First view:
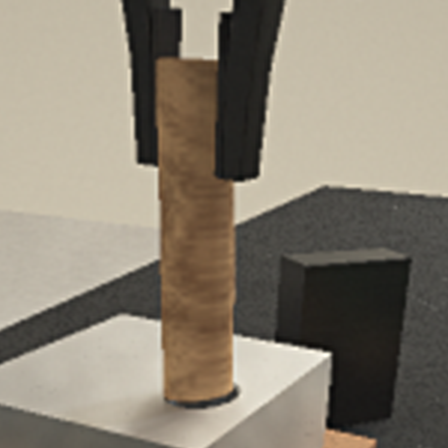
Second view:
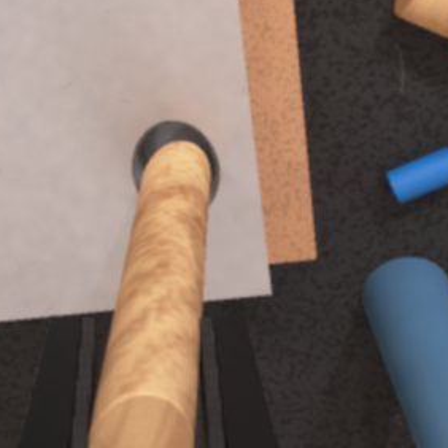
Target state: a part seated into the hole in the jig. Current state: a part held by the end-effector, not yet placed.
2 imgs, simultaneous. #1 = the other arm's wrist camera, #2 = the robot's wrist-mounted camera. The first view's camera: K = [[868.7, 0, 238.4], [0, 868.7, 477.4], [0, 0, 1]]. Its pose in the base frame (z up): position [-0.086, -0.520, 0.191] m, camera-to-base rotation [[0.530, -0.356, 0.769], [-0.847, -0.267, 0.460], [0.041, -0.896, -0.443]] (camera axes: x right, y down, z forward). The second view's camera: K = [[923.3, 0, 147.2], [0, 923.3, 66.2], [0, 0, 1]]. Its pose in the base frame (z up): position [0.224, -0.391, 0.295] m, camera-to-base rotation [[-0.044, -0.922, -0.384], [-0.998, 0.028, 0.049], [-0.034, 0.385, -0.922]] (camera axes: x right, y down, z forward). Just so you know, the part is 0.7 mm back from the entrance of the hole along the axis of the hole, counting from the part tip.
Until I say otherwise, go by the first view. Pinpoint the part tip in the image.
(198, 392)
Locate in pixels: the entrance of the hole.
(202, 392)
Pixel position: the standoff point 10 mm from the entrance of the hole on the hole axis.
(203, 360)
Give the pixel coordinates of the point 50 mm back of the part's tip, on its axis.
(197, 215)
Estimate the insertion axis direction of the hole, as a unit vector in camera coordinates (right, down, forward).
[-0.04, 0.90, 0.44]
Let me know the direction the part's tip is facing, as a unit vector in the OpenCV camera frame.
[-0.01, 0.92, 0.39]
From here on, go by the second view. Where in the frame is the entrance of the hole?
(175, 171)
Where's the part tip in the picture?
(175, 181)
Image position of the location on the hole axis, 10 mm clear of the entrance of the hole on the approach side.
(175, 193)
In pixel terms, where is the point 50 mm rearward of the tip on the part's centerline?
(159, 303)
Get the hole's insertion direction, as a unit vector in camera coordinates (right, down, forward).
[0.03, -0.39, 0.92]
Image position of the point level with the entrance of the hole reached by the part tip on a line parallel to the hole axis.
(175, 180)
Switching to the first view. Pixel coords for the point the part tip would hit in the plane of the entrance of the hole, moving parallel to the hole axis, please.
(198, 394)
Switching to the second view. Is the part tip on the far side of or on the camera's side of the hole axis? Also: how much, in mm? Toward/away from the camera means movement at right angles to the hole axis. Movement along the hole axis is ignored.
Far side, 2.3 mm
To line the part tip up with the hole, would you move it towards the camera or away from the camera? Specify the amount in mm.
Towards, 2.3 mm
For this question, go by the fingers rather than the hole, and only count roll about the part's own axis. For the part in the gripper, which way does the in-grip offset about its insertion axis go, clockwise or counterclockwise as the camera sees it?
clockwise
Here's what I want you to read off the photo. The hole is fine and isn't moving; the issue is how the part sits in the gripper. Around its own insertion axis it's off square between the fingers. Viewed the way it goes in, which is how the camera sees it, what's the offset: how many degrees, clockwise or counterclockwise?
17 degrees clockwise
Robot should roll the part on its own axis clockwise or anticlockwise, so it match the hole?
anticlockwise
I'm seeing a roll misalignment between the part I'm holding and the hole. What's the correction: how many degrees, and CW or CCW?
25° CCW
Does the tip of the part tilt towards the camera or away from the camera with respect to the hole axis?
Away
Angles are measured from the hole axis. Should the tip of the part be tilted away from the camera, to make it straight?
No
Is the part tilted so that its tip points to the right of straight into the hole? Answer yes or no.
yes
